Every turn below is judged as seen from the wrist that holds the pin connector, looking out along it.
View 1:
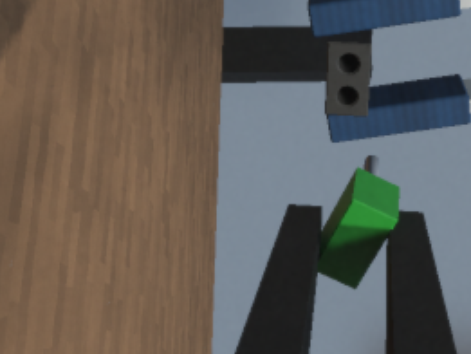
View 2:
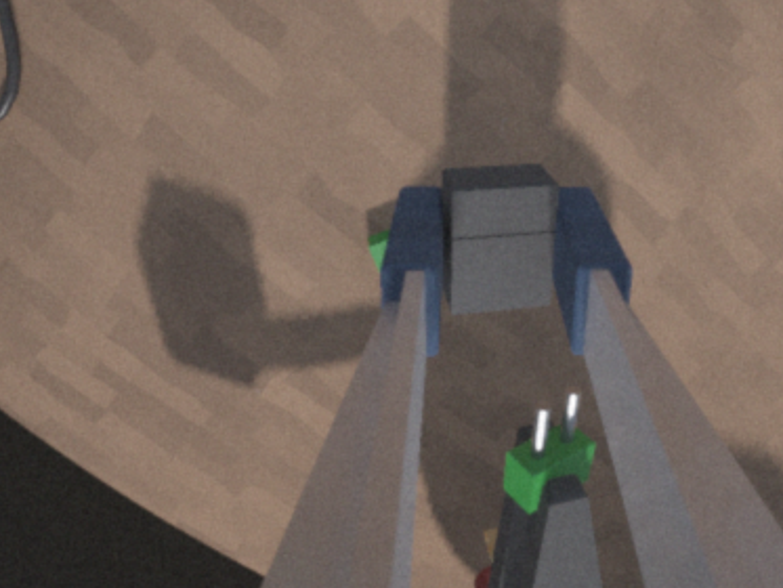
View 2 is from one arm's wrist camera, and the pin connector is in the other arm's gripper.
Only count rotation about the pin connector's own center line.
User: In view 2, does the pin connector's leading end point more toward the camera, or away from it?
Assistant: Toward

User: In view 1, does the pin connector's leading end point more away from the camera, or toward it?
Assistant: Away

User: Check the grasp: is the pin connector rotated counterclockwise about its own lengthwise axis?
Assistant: No
